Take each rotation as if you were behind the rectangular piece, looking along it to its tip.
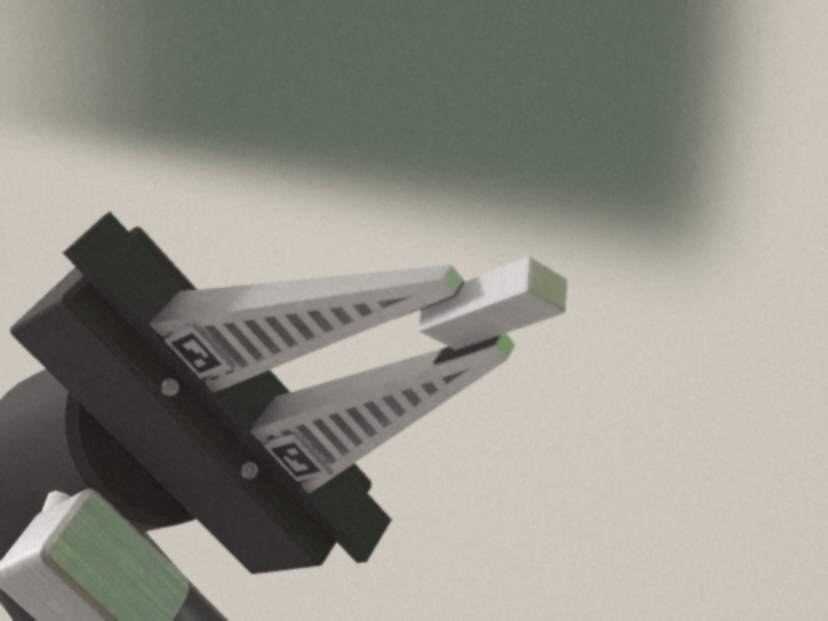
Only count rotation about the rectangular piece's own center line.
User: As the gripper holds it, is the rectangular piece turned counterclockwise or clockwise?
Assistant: clockwise

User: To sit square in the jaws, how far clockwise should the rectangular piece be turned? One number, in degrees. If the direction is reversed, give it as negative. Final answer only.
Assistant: -26
